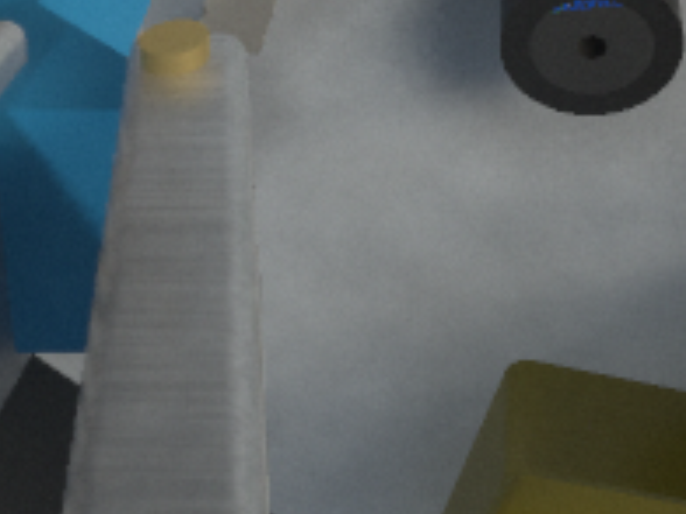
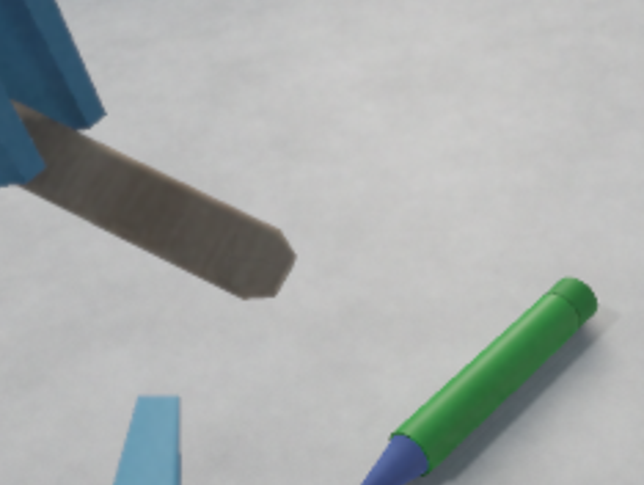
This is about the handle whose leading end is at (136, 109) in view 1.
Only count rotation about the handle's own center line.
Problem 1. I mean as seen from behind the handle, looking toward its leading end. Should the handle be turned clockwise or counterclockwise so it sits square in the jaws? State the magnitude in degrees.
Counterclockwise, 27°
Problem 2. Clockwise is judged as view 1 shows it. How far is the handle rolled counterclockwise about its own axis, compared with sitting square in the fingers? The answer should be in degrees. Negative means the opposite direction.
-27
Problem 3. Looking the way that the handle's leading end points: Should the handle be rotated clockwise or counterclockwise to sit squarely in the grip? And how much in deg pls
Counterclockwise, 27°
